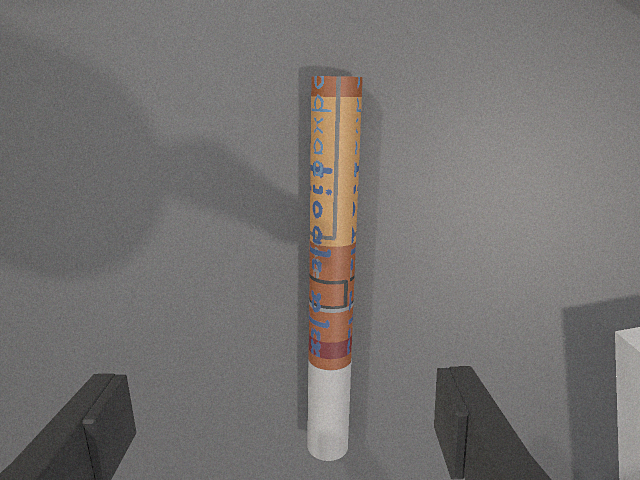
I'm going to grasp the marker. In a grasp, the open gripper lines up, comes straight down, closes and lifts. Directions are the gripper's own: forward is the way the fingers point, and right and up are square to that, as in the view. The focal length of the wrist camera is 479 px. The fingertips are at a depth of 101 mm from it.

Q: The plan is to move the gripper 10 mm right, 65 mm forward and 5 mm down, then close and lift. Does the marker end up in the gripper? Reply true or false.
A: false

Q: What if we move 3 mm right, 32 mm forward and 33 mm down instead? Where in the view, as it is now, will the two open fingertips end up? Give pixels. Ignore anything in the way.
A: (199, 428) and (415, 424)

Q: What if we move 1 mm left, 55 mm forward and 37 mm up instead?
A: (181, 181) and (395, 176)
